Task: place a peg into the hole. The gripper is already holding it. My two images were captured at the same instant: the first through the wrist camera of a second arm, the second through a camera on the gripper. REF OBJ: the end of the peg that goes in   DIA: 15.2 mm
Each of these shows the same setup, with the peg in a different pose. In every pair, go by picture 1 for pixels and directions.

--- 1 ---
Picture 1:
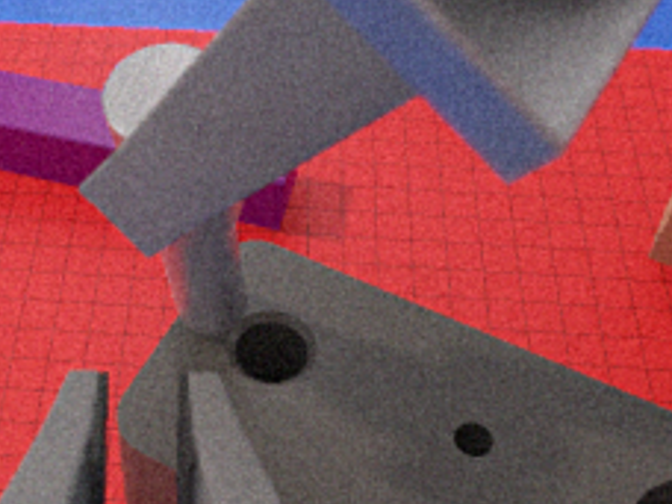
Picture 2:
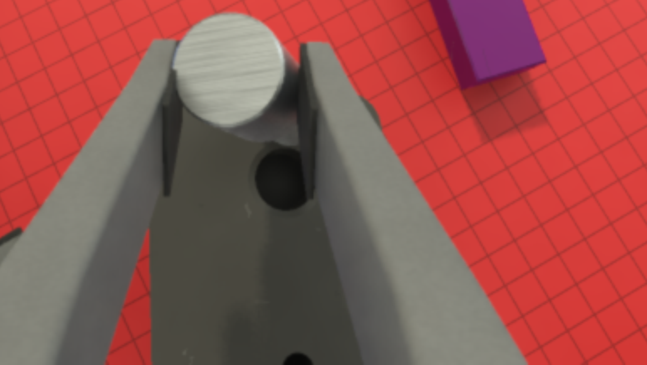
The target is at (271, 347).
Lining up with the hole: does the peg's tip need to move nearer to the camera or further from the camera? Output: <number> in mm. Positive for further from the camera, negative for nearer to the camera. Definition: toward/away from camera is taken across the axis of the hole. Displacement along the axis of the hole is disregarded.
-8.7
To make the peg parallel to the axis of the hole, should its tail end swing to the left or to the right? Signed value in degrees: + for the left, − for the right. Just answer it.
-6
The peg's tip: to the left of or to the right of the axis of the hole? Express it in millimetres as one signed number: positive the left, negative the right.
+13.0
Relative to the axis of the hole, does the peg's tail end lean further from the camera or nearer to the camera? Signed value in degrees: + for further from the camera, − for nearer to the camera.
-10
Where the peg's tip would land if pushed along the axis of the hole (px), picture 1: (212, 309)

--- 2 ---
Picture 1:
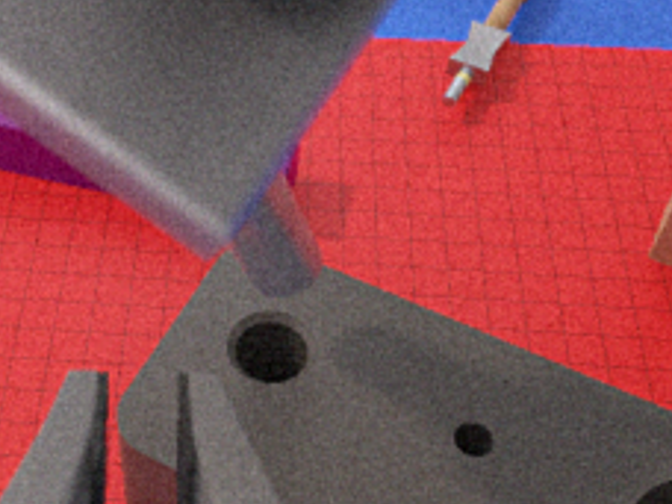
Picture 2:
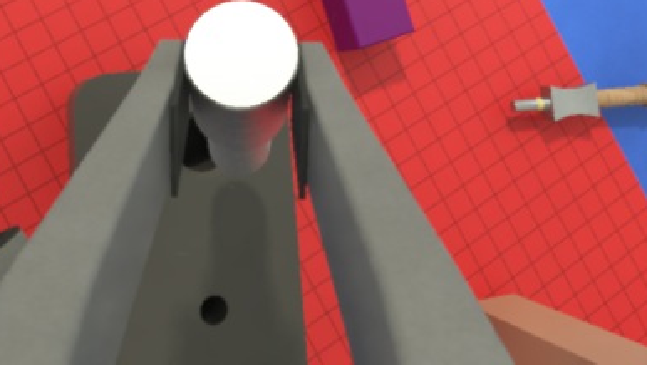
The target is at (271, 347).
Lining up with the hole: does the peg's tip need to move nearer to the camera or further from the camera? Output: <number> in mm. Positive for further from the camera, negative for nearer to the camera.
-4.2
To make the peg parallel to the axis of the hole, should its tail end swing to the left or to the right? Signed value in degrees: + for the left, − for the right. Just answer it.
-20
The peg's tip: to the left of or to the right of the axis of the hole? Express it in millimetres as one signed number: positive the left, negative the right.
-1.4
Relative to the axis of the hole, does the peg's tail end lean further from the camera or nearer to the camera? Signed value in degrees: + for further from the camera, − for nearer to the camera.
-6
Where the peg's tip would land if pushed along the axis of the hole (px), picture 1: (280, 331)

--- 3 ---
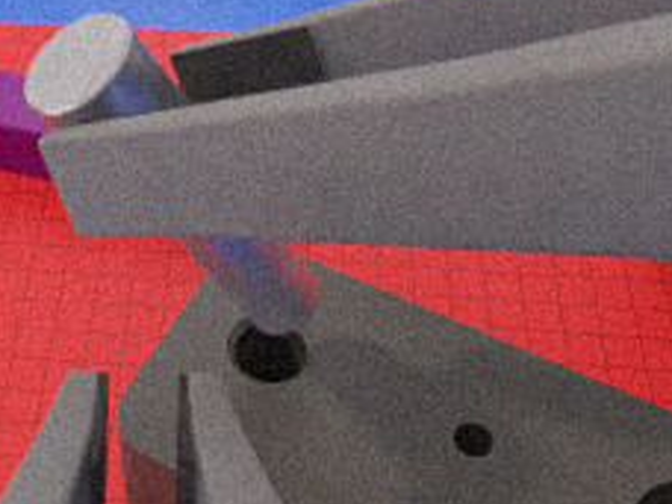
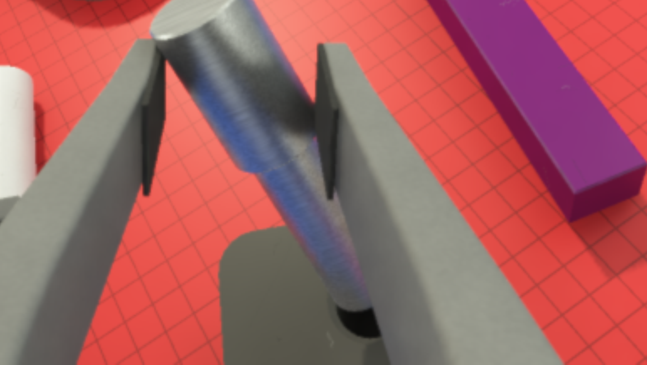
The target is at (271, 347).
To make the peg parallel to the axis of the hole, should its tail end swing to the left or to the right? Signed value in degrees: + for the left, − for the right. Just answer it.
-29
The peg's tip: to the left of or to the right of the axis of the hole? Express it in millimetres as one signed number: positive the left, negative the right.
-2.4
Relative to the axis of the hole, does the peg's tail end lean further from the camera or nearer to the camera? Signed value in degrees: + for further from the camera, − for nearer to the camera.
-6
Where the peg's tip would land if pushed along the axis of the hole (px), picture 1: (283, 348)

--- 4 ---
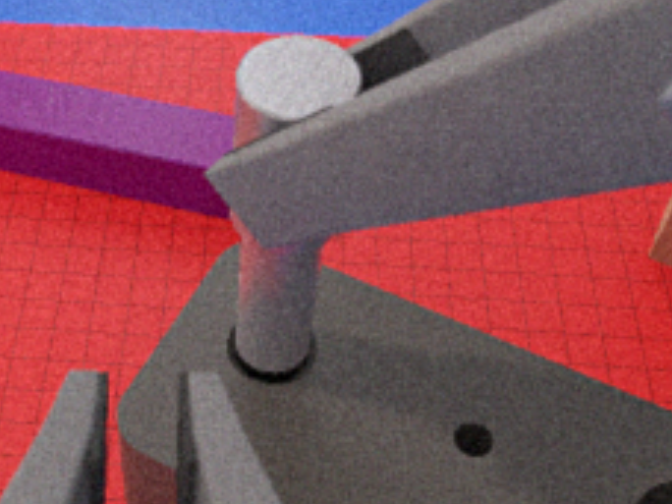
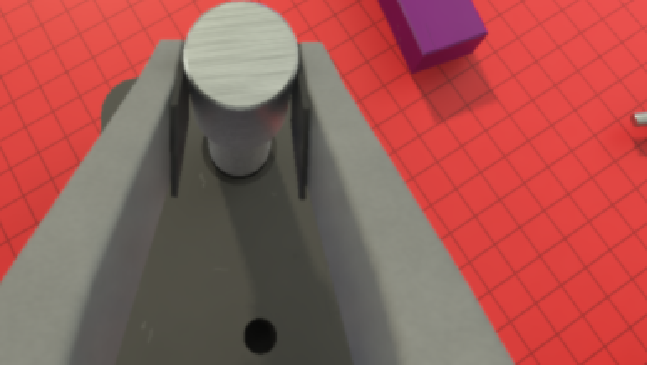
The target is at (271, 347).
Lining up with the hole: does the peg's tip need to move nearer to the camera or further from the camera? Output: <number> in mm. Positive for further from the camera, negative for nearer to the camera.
0.0
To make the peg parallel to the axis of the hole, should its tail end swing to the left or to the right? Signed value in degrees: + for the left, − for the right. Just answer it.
0
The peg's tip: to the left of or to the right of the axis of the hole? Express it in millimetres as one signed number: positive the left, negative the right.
0.0
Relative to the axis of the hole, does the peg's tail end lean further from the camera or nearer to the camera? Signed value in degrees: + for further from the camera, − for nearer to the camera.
0
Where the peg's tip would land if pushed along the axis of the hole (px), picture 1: (271, 347)
